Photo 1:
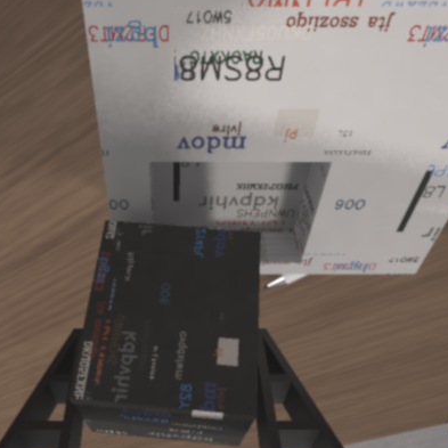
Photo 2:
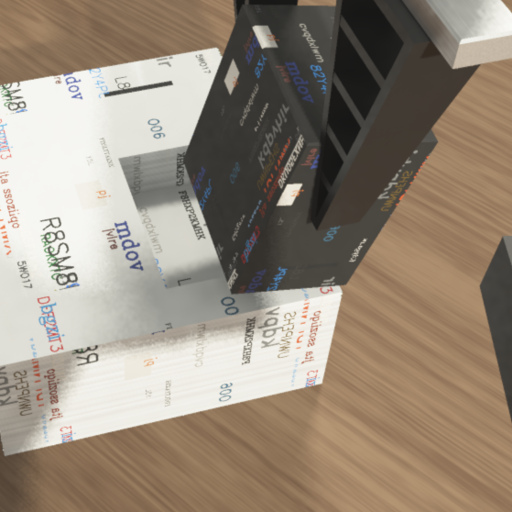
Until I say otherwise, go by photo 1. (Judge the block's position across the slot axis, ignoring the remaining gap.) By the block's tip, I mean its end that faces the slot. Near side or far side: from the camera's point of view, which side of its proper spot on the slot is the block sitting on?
Far side
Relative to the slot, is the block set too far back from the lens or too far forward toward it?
Too far back from the lens, 8.3 mm.
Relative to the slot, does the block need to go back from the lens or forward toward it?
Forward toward the lens, 8.3 mm.
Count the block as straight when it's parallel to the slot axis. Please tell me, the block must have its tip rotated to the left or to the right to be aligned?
To the left.
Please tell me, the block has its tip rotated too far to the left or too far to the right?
Too far to the right.
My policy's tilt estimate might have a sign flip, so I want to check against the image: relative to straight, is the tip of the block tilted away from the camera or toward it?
The tip is tilted toward the camera.
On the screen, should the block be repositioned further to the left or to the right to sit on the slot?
It should be repositioned further to the right.
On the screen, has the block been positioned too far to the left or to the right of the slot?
It has been positioned too far to the left.
